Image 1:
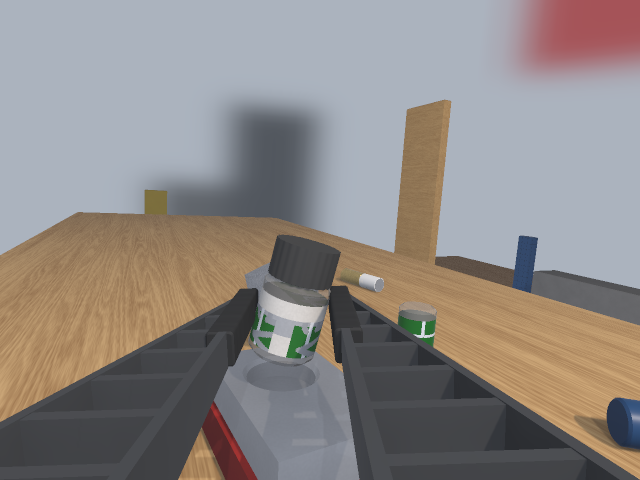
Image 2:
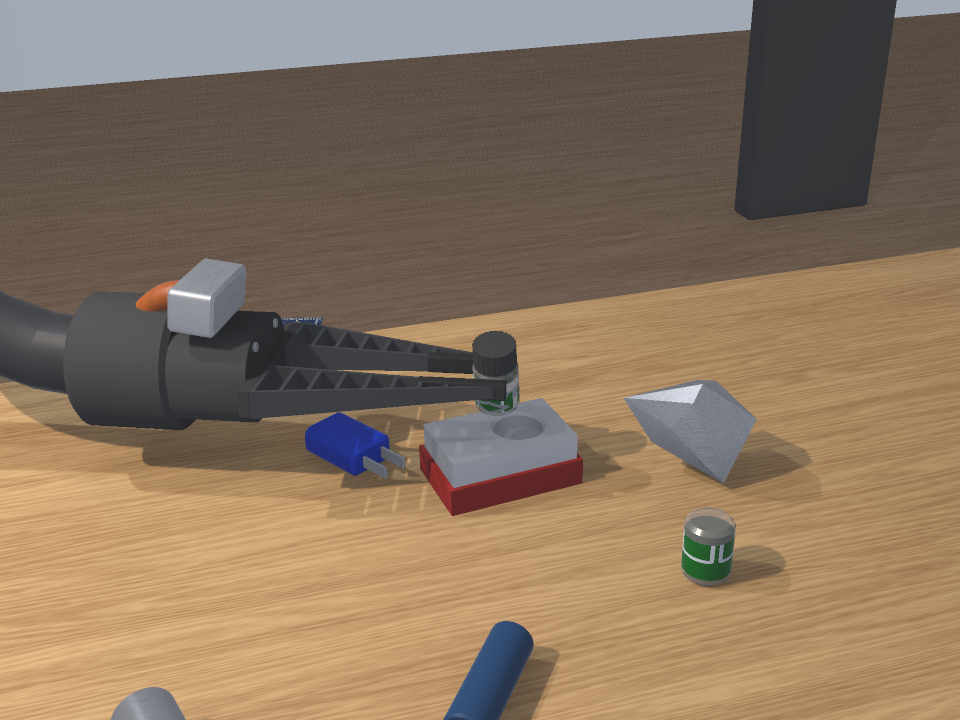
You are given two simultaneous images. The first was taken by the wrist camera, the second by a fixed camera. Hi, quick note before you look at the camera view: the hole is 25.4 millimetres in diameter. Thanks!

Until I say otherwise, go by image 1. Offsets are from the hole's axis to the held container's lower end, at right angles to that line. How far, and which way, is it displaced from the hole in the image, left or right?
1.0 mm left
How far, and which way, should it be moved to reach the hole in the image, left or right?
1.0 mm right
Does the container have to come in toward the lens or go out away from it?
out
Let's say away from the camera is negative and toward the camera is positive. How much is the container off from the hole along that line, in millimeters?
+10.5 mm
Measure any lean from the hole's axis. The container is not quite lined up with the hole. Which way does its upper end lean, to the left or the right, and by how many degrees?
To the right, 11°
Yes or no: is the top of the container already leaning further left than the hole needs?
no
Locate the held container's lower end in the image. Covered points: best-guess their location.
(279, 352)
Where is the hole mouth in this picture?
(281, 371)
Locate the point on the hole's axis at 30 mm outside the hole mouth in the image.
(285, 293)
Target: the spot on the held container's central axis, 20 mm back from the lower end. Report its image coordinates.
(294, 297)
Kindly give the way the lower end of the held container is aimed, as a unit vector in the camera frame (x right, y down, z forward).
[-0.26, 0.96, 0.13]
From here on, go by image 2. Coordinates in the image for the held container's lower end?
(497, 403)
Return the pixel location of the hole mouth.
(518, 425)
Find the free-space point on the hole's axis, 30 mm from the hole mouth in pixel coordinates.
(518, 374)
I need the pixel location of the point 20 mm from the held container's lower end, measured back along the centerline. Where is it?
(495, 373)
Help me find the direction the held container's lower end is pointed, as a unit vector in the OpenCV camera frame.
[0.05, 0.78, 0.63]
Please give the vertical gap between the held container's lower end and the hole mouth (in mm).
12.0
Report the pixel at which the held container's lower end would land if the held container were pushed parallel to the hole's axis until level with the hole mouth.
(497, 424)
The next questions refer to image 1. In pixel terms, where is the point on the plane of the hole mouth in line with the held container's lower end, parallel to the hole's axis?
(278, 385)
